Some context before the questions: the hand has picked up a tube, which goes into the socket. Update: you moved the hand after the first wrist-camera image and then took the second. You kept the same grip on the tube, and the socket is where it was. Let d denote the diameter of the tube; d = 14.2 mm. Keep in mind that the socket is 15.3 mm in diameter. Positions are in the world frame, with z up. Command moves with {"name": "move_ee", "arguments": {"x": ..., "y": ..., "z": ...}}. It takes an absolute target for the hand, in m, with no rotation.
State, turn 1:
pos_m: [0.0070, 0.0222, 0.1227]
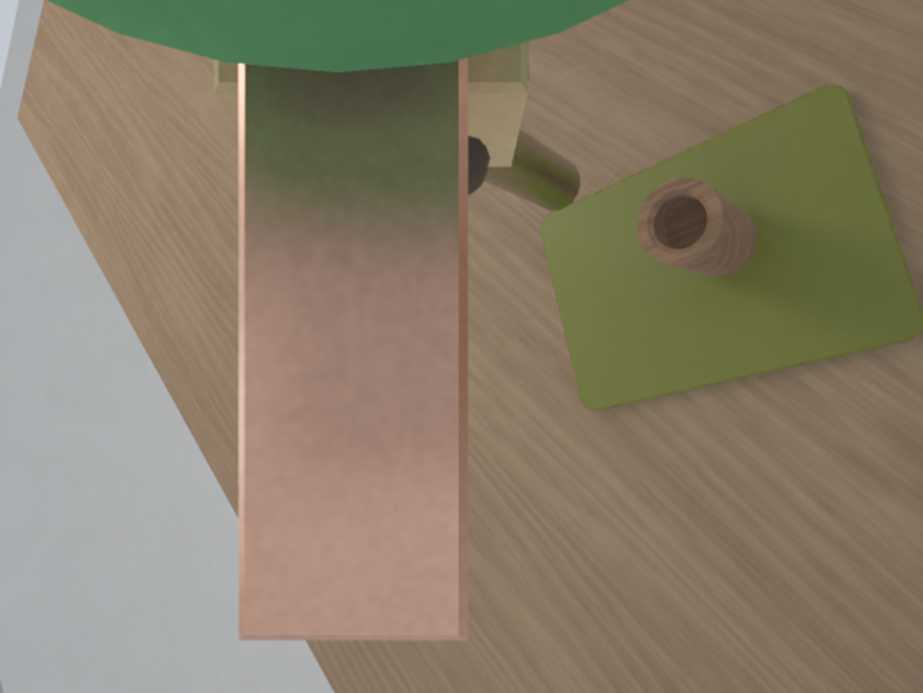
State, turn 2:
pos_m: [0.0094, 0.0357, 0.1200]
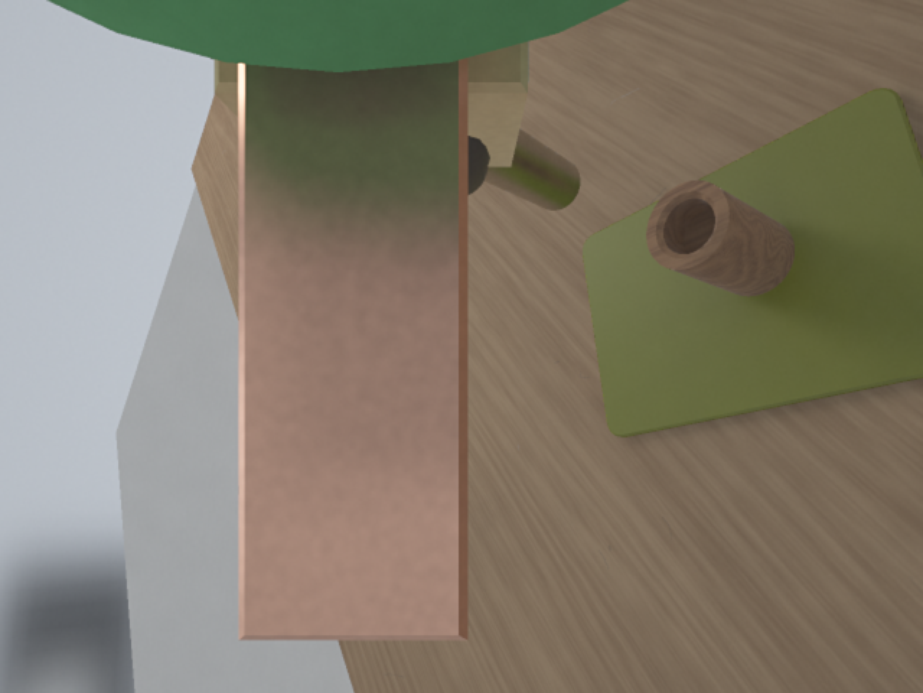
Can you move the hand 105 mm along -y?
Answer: {"name": "move_ee", "arguments": {"x": 0.0094, "y": -0.0693, "z": 0.1200}}
